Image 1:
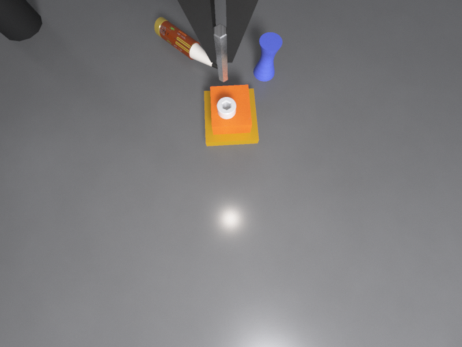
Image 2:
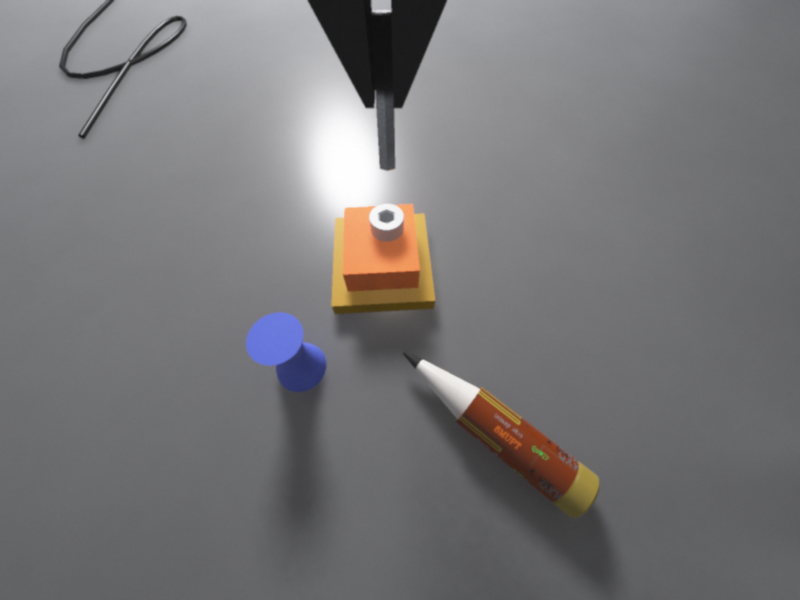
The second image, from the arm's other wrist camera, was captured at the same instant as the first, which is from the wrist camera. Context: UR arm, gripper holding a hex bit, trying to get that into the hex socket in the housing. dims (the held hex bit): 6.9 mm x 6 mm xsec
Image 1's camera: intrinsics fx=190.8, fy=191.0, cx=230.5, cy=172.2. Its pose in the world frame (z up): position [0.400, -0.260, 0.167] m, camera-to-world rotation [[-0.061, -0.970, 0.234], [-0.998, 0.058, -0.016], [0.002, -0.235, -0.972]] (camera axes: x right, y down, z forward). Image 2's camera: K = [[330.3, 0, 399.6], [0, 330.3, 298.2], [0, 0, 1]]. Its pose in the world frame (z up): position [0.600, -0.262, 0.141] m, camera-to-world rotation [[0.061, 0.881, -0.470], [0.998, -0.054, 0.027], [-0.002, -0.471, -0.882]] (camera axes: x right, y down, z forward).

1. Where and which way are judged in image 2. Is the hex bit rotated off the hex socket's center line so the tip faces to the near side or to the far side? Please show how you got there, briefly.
If it were straight, the hex bit would be seen about 50° from end-on
It's seen about 65° from end-on
Its back end leans 65 - 50 = 15° to the far side, so its tip points to the near side
Answer: near side

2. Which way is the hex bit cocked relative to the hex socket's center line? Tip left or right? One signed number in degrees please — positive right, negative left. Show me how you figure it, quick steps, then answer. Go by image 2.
Tip at (387, 167)
30 mm back along its center line: (384, 75)
If it were straight, that would be at (384, 86)
The difference has a component of 0.9 px right
At about 3.21 px/mm, that's 0.9 / 3.21 = 0.3 mm
Its back end leans asin(0.3 / 30) = 1° that way, so its tip points left
Answer: -1

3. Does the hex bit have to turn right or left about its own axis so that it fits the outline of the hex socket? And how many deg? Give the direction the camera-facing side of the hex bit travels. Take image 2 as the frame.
right, 3 degrees

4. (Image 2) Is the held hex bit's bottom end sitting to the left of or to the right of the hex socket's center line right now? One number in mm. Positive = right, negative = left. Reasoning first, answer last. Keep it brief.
Tip at (387, 167), hex socket at (386, 216)
Gap along the axis ≈ 29.8 mm
Pushed straight in, it lands at (389, 220)
Its miss has a component of 3.0 px right
Scale that way ≈ 2.15 px/mm
Offset = 3.0 / 2.15 = 1.4 mm
Answer: 1.4

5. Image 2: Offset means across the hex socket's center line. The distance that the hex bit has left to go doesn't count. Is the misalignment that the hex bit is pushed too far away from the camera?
No

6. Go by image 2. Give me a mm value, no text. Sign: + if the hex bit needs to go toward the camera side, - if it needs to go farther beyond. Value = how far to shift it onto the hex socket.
-2.4
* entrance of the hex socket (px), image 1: (226, 105)
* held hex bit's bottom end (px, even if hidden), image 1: (223, 77)
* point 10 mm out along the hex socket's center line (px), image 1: (226, 97)
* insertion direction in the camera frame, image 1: [0.00, 0.23, 0.97]
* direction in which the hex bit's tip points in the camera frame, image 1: [-0.01, -0.03, 1.00]
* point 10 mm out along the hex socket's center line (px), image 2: (385, 200)
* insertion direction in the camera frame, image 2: [0.00, 0.47, 0.88]
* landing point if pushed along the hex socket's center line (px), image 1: (224, 102)
